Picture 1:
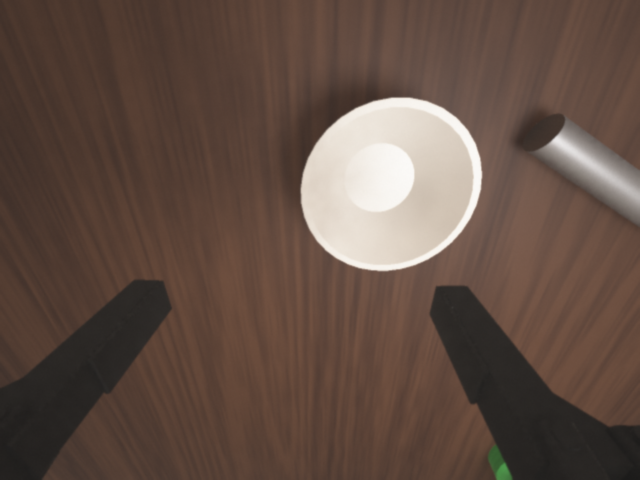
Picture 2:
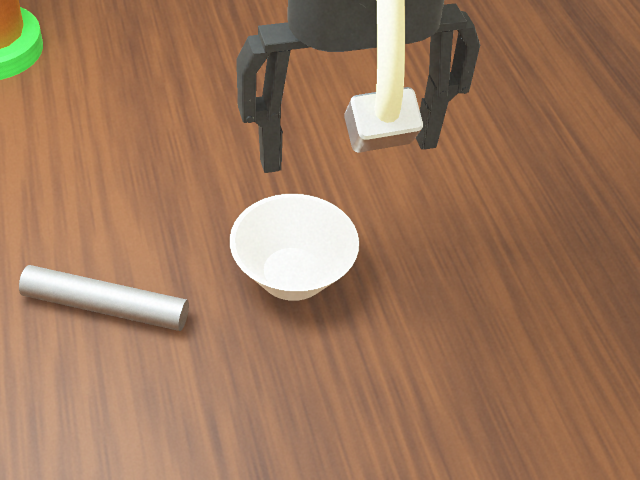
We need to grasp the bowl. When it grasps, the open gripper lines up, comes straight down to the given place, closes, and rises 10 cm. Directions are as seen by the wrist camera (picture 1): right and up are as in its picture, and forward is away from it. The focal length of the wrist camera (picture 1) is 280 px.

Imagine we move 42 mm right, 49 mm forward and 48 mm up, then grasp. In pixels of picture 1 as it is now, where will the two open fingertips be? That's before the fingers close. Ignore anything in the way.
[295, 188] and [474, 190]

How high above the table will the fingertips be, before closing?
24 mm

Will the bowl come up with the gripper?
Yes
